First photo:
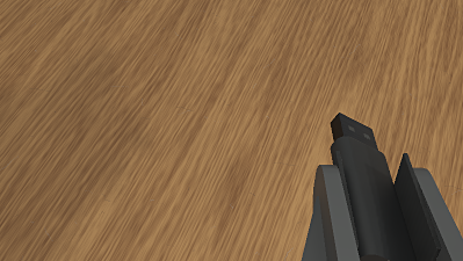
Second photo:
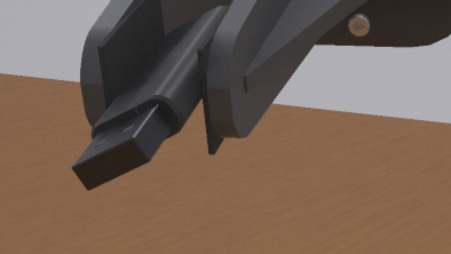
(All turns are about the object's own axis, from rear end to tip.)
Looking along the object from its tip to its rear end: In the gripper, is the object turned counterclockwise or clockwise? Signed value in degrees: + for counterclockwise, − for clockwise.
28
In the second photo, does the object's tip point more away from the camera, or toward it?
toward
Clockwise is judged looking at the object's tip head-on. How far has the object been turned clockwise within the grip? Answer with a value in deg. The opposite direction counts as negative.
-28
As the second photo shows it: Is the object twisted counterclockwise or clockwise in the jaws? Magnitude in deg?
28 degrees counterclockwise
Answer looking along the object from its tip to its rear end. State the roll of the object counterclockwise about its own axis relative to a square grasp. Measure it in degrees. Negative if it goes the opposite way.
28
